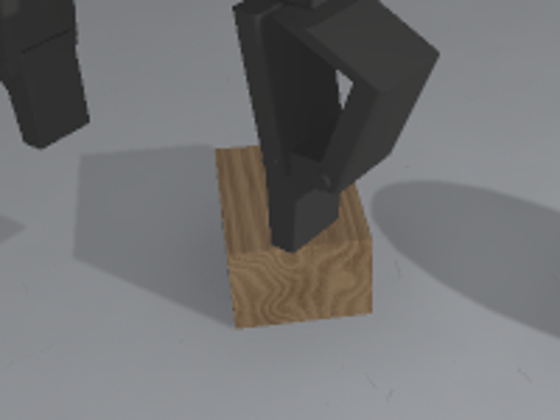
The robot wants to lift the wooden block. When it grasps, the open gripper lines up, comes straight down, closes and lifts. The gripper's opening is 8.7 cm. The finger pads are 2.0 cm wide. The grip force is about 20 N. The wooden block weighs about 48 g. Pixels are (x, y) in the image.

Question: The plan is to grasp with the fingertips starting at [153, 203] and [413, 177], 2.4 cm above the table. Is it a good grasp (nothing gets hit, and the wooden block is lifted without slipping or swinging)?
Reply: Yes.
